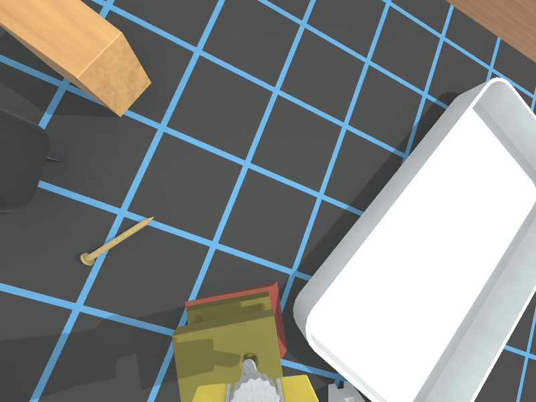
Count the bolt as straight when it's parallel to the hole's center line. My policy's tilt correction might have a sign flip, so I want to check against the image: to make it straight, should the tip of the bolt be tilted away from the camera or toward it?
The tip should be tilted toward the camera.
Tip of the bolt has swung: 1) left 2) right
1
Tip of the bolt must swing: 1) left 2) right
2
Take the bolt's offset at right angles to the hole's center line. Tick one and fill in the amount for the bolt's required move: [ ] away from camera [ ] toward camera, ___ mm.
Away from camera, 2 mm
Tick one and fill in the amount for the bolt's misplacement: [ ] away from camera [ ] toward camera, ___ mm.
Toward camera, 2 mm
